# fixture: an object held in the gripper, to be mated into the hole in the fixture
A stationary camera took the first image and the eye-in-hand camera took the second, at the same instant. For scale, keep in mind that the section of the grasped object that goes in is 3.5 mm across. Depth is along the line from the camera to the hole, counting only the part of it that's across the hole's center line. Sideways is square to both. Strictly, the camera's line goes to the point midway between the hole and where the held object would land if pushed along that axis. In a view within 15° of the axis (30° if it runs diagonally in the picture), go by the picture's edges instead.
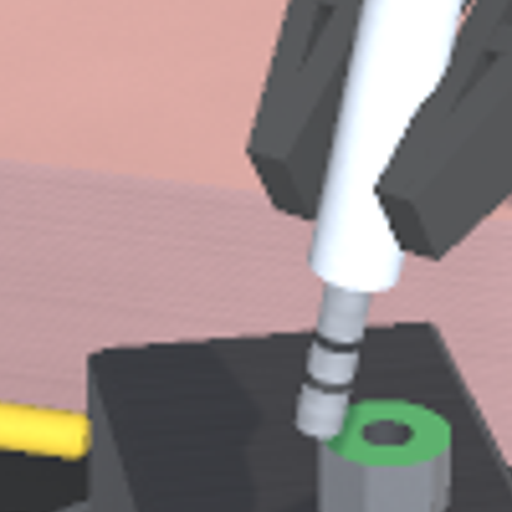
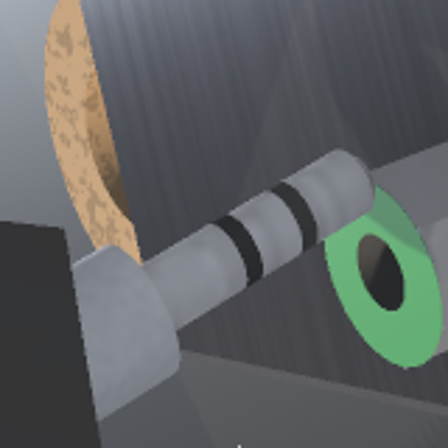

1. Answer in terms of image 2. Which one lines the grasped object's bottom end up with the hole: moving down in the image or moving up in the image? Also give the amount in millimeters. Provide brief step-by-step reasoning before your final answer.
Tip at x=359, y=176, hole at x=381, y=272
Gap along the axis ≈ 0.4 mm
Pushed straight in, it lands at x=365, y=173
Its miss has a component of 97.3 px up in the image
Scale that way ≈ 20.24 px/mm
Offset = 97.3 / 20.24 = 4.8 mm
Final answer: Down, 4.8 mm
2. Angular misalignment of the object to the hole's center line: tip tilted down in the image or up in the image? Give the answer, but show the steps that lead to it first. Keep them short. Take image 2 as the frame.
Tip at x=359, y=176
10 mm back along its center line: x=204, y=269
If it were straight, that would be at x=198, y=237
The difference has a component of 31.6 px down in the image
At about 21.17 px/mm, that's 31.6 / 21.17 = 1.5 mm
Its rear end leans asin(1.5 / 10) = 9° that way, so its tip points up in the image
Final answer: Up
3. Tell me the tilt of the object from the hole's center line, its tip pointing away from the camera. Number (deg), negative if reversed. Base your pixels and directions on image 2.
-5
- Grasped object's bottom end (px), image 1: x=317, y=430
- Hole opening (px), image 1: x=386, y=433
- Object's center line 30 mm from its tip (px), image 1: x=397, y=70
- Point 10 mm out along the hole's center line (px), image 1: x=390, y=316
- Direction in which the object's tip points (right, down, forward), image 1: [-0.23, 0.86, 0.46]
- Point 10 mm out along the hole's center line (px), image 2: x=221, y=338
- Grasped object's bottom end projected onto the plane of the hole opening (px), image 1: x=317, y=434
